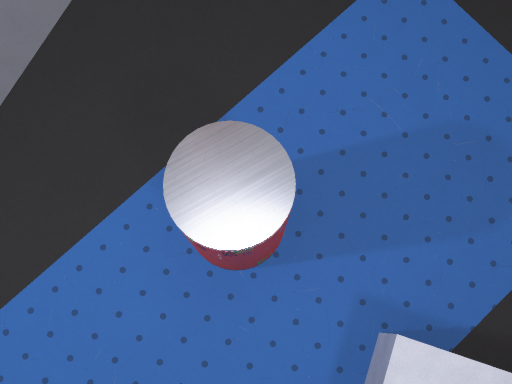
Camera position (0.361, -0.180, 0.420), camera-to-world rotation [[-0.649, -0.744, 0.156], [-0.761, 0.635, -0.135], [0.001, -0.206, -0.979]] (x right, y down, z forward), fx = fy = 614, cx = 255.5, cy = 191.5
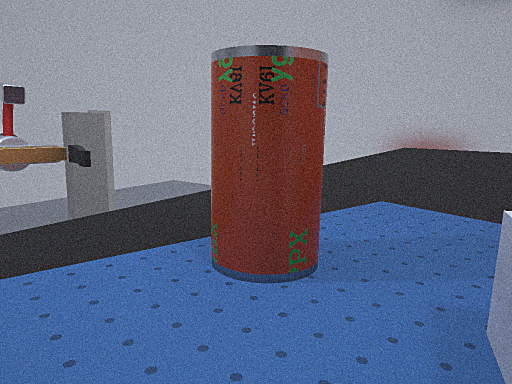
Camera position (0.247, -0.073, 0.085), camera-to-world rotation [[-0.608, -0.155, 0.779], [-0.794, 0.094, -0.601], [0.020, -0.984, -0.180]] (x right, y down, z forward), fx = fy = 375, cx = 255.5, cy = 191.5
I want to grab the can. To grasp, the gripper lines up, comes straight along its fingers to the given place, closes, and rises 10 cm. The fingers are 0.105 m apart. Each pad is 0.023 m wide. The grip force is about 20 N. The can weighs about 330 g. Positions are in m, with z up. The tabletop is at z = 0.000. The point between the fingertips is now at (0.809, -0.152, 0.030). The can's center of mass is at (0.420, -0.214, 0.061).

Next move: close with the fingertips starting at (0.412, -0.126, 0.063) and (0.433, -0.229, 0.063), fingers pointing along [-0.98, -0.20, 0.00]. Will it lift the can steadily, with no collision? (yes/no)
no
